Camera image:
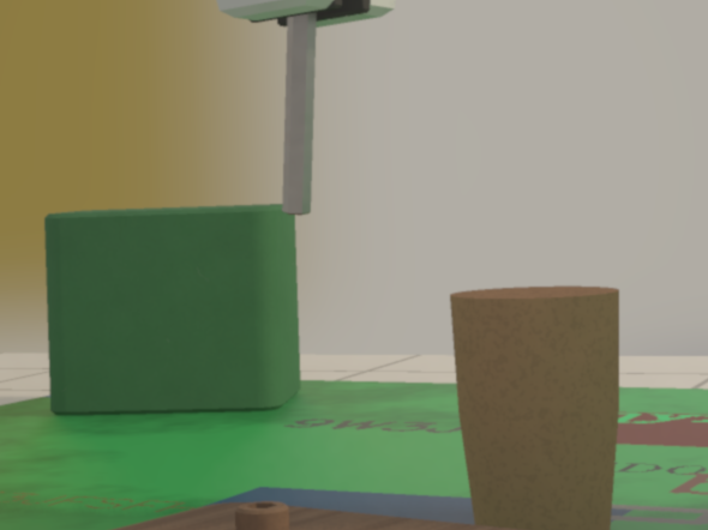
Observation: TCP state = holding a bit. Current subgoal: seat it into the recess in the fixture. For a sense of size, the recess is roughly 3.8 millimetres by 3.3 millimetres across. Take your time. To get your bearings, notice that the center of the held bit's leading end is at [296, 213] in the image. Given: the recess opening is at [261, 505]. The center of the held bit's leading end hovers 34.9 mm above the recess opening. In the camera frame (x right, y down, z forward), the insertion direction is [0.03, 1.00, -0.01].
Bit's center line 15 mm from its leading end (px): [300, 86]
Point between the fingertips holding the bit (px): [308, 17]
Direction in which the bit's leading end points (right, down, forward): [-0.03, 0.99, 0.13]
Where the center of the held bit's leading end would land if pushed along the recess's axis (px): [306, 508]
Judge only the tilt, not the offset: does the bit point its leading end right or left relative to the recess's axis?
Left
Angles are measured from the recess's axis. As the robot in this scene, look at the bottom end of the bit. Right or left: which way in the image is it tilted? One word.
left
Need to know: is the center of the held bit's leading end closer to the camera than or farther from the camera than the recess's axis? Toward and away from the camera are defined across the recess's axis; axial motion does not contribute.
Closer
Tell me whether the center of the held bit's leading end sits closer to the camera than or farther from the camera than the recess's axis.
Closer
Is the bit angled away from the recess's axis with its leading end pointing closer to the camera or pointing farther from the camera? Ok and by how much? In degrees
8.1° farther
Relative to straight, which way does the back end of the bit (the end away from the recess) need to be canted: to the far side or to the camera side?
Far side
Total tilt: 8.8°
